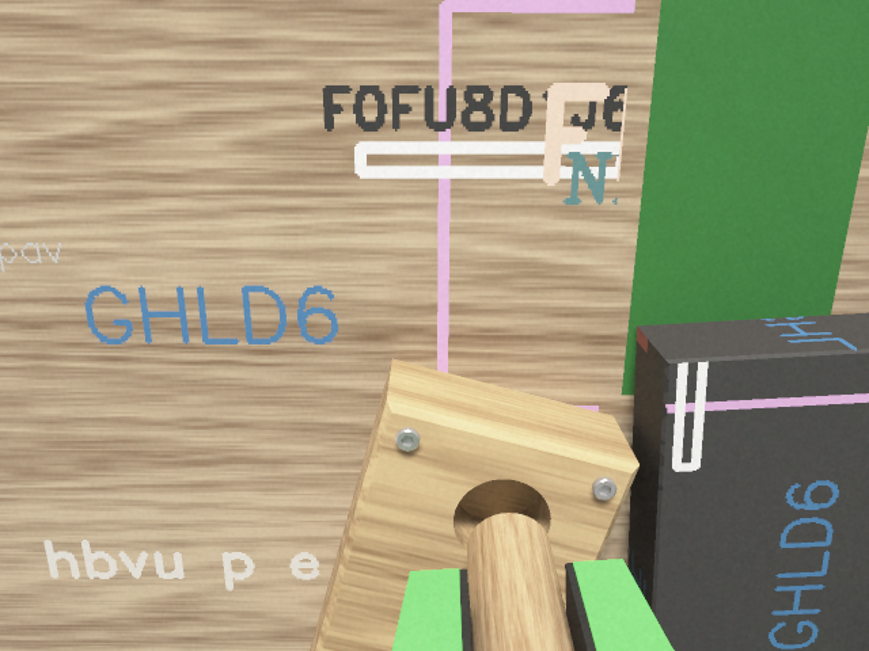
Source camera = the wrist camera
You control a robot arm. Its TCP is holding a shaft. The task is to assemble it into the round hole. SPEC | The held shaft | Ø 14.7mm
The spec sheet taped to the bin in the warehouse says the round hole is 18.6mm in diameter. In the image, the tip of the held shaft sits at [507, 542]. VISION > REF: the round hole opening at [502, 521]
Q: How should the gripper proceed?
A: It's lined up and straight, so guide it straight in.
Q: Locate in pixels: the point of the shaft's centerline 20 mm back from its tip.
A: [519, 623]
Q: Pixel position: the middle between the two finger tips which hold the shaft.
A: [518, 621]
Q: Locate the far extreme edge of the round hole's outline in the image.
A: [508, 561]
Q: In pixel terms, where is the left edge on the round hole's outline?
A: [453, 528]
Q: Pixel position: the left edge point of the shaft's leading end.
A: [476, 546]
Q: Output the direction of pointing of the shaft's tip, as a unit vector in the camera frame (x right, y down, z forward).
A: [0.02, -0.34, 0.94]
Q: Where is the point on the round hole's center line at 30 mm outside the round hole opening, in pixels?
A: [520, 638]
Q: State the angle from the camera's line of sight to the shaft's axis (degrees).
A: 37 degrees
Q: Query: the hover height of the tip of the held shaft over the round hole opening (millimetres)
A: 8 mm
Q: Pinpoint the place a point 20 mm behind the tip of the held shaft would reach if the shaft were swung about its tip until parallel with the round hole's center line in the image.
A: [520, 622]
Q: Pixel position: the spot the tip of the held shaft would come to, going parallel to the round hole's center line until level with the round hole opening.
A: [503, 516]
